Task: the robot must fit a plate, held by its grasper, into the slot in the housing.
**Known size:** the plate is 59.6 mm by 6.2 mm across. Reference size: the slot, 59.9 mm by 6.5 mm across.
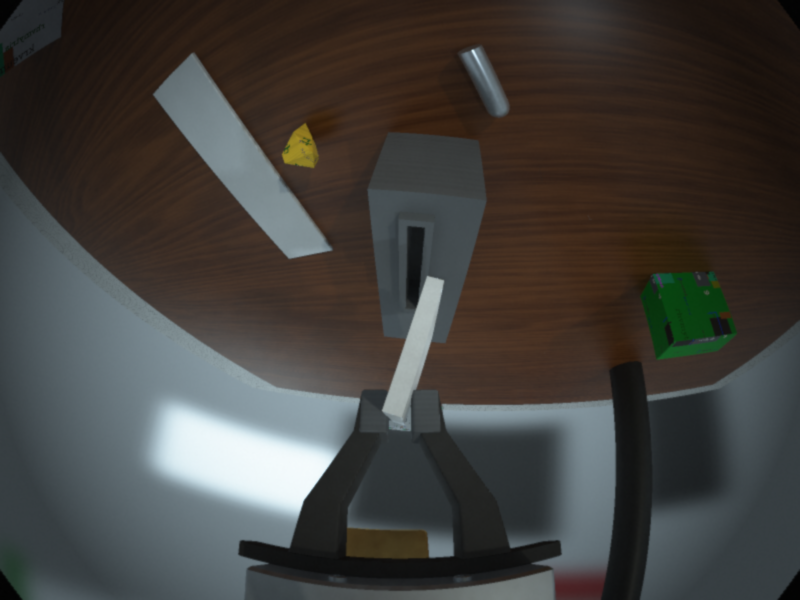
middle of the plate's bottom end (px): (430, 312)
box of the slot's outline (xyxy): [405, 226, 424, 310]
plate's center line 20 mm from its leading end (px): (417, 354)
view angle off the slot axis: 54°
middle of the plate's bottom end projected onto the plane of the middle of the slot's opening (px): (432, 286)
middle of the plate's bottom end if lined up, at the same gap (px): (409, 302)
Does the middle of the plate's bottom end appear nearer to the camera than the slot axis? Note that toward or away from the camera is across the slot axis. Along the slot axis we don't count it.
no
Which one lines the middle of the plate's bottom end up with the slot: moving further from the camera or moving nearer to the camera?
nearer
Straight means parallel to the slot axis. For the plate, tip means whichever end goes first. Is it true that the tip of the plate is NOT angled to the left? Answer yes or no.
yes
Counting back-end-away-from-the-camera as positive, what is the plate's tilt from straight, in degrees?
6 degrees
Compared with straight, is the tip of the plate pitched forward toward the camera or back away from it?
The tip is pitched forward toward the camera.
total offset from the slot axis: 0.011 m
